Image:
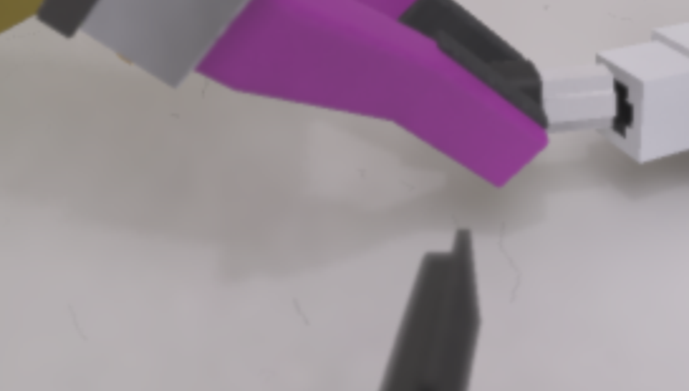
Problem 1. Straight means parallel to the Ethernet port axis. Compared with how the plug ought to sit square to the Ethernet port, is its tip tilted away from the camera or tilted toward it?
Toward it
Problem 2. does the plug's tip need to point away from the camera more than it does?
yes
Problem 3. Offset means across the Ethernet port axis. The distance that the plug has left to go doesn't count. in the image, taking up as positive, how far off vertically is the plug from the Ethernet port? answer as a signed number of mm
+2.9 mm
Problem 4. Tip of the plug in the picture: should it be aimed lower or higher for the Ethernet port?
higher
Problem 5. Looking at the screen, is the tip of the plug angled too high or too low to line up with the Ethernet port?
Too low
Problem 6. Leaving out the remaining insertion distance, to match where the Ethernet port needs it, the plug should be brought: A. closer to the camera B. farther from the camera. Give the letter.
B
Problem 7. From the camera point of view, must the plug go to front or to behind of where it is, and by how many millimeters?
To behind, 3.3 mm
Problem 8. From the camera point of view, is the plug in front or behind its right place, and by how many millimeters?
In front, 3.3 mm
